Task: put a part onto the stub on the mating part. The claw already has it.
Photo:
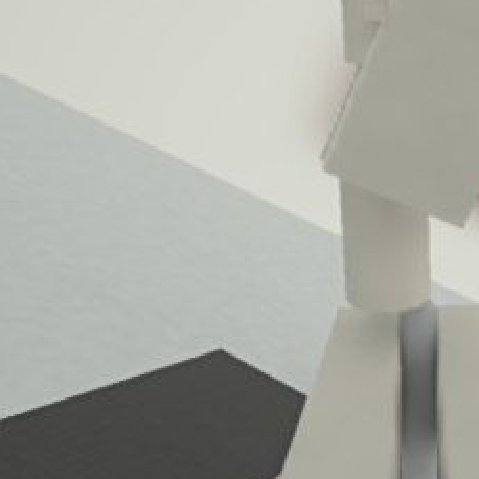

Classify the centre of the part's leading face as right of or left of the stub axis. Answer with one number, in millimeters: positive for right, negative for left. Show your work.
Leading end at [388, 296], stub at [417, 300]
Gap along the axis ≈ 1.1 mm
Pushed straight on, it lands at [388, 304]
Its miss has a component of 28.9 px left
Scale that way ≈ 7.31 px/mm
Offset = 28.9 / 7.31 = 4.0 mm
So: -4.0
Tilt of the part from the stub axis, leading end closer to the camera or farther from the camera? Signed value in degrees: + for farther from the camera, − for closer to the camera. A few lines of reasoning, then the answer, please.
If it were straight, the part would be seen about 77° from end-on
It's seen about 67° from end-on
Its back end leans 77 - 67 = 10° closer to the camera, so its leading end points farther from the camera
So: 10
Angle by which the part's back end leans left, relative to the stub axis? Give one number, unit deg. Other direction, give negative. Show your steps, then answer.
Leading end at [388, 296]
30 mm back along its center line: [378, 72]
If it were straight, that would be at [385, 70]
The difference has a component of 5.6 px left
At about 7.92 px/mm, that's 5.6 / 7.92 = 0.7 mm
Its back end leans asin(0.7 / 30) = 1° that way, so its leading end points right
So: 1
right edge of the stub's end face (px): [431, 300]
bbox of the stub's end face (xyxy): [404, 297, 431, 303]
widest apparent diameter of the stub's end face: 27 px
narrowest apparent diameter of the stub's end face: 6 px
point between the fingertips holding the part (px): [382, 188]
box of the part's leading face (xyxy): [346, 280, 430, 314]
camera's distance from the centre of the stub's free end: 11.3 cm
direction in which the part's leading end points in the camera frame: [0.02, 0.95, 0.32]
